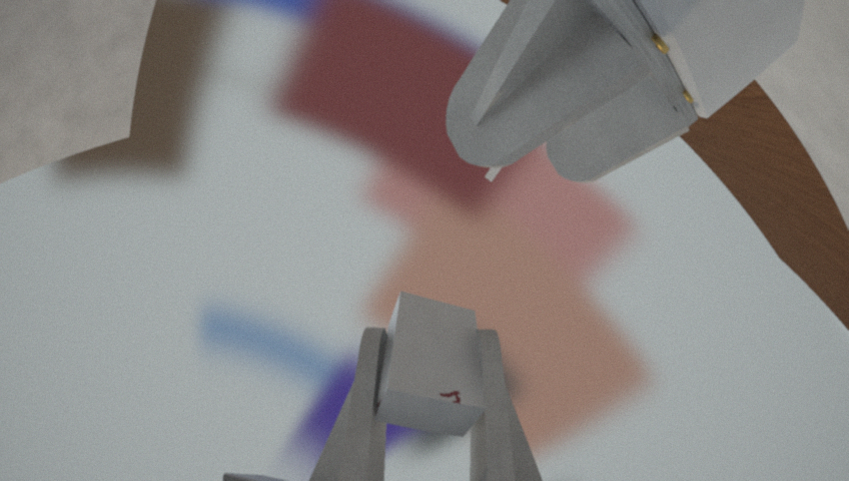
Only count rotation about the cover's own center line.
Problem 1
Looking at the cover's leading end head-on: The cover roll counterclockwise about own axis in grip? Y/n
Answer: Yes

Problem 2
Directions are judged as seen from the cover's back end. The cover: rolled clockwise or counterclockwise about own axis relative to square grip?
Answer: Clockwise

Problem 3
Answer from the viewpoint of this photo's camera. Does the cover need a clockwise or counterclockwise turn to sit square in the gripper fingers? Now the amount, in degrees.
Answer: 17.6 degrees counterclockwise
